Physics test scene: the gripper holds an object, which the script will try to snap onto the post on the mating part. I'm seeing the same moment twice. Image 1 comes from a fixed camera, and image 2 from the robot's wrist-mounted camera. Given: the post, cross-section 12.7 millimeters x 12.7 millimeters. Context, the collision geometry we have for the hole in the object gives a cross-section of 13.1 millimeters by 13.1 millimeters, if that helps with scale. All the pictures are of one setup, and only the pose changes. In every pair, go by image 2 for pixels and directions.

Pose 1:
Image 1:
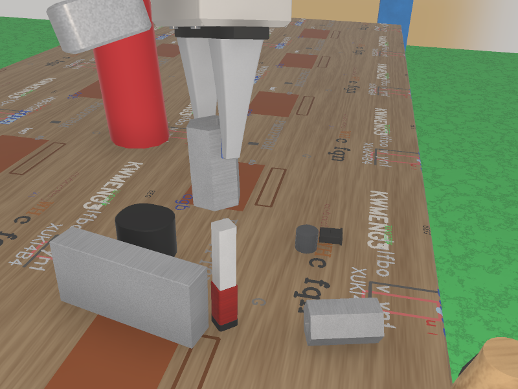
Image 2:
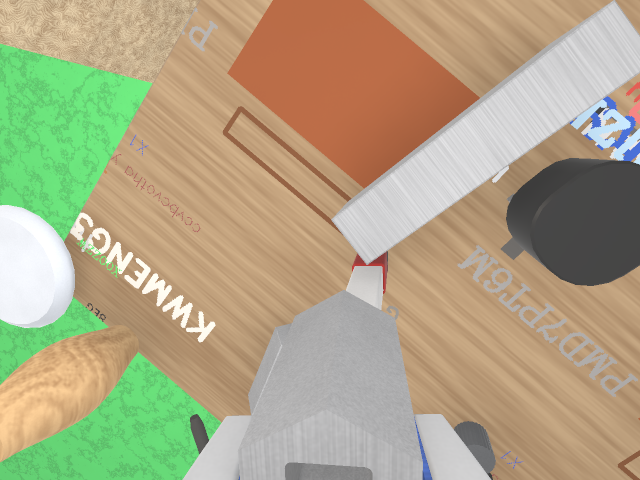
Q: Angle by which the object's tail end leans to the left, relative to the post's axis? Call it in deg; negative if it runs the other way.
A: -5
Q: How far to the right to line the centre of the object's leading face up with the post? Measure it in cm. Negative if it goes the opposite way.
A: 0.27
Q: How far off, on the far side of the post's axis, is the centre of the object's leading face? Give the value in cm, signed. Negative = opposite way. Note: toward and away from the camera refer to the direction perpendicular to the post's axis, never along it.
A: -0.45
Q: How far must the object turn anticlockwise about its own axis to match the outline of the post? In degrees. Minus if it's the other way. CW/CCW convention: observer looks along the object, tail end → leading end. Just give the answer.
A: 2
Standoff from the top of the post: 2.01 cm

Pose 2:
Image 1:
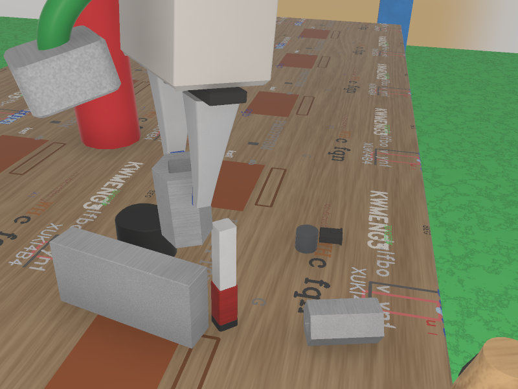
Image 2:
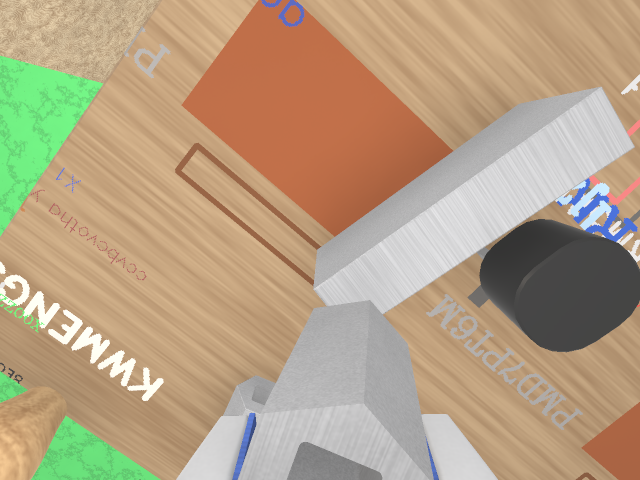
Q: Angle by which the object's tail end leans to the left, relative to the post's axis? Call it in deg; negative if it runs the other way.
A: 7
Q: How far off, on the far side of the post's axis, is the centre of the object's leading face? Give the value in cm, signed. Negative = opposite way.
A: -2.55
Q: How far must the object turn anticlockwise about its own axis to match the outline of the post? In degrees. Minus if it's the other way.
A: 20
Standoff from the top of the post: 0.26 cm

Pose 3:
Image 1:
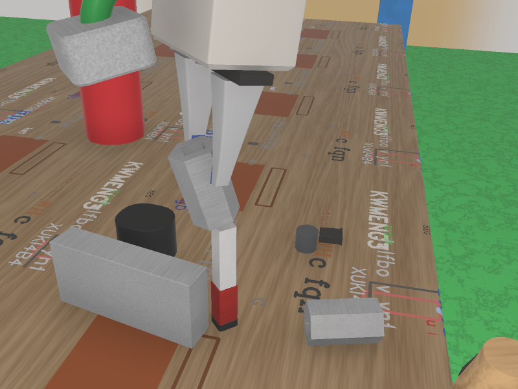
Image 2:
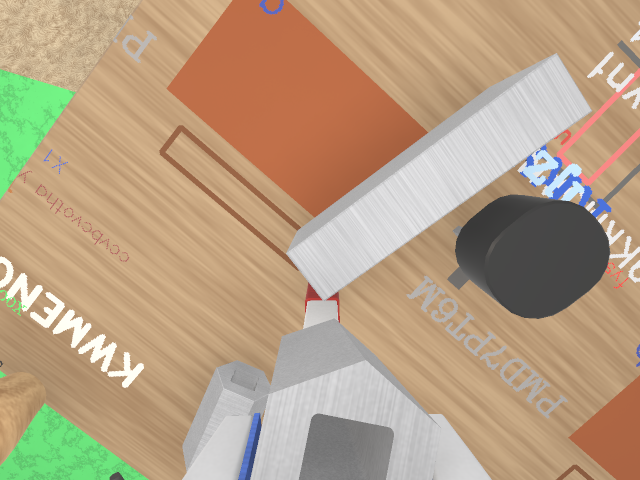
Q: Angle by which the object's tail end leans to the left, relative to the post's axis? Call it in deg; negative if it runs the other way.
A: -4
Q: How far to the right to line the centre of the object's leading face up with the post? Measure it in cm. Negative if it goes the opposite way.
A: -0.09
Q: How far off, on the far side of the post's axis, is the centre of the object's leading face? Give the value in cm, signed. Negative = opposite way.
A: -0.43
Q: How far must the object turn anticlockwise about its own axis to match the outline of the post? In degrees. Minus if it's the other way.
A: 14
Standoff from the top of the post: 0.70 cm

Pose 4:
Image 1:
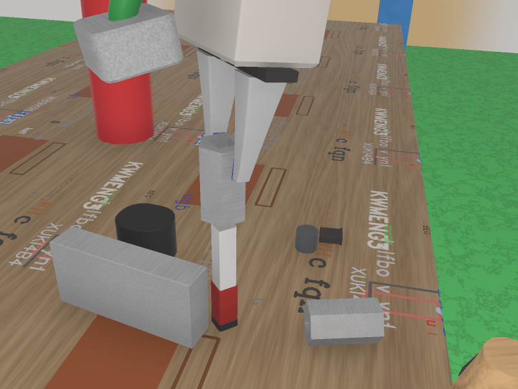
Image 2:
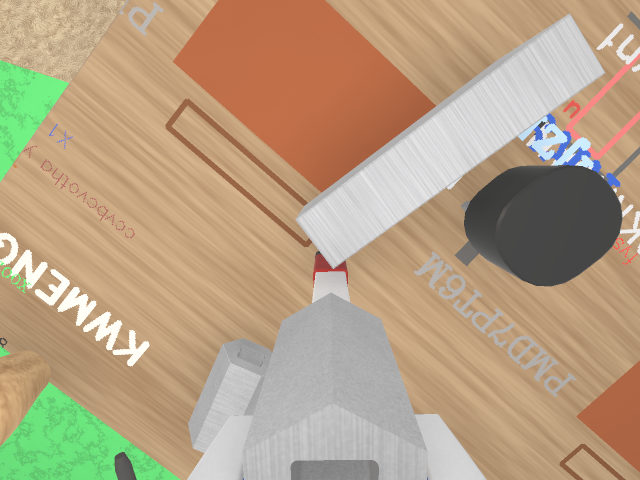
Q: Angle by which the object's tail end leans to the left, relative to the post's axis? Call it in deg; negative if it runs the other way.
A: 0
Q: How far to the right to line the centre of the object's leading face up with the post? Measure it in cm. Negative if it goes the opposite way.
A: 0.00
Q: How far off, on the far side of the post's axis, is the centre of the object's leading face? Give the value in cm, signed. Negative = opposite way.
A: 0.00
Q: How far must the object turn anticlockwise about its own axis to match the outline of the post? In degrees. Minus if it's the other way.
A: 0
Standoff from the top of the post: 0.75 cm
